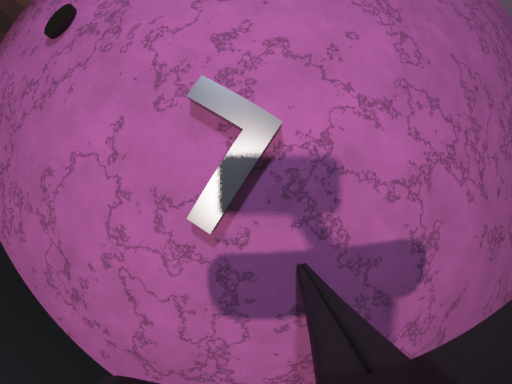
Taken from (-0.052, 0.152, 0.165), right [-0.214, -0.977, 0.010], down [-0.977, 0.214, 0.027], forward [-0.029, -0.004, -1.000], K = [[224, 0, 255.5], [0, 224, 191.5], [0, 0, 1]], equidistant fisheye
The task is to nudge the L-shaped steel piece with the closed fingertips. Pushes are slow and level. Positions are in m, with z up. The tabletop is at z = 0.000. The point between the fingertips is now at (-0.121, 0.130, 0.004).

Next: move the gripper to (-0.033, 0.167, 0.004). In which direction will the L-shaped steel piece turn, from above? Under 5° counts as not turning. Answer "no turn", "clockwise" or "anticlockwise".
clockwise
